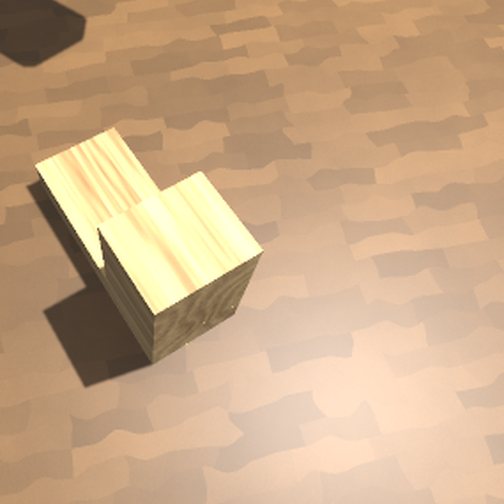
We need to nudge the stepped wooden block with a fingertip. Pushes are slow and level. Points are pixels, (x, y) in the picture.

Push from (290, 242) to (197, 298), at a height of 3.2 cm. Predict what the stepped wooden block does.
It slides, and turns clockwise by about 25° (seen from above).
